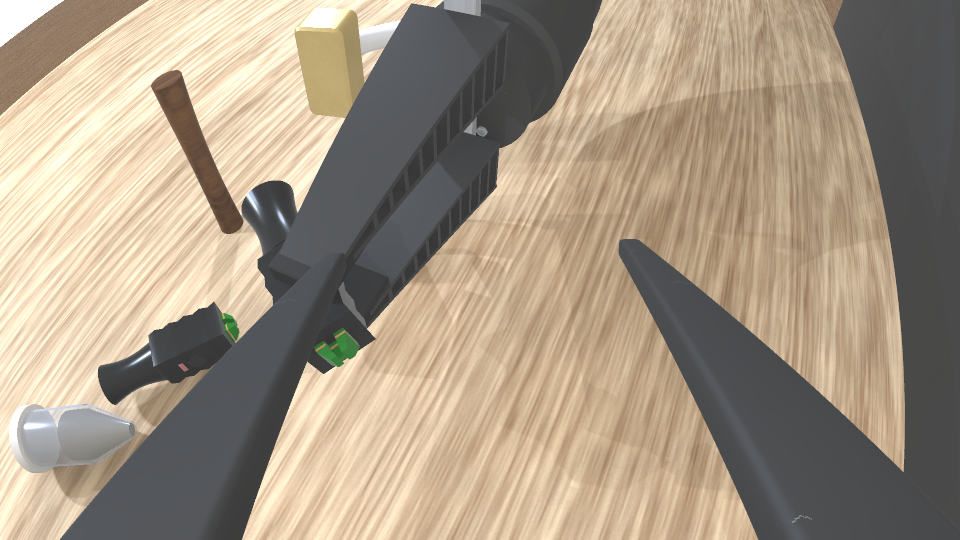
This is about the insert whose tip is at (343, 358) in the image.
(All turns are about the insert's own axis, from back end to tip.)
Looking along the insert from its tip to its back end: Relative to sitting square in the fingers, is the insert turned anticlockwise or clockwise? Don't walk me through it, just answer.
anticlockwise
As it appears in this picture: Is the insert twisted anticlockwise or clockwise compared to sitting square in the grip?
anticlockwise
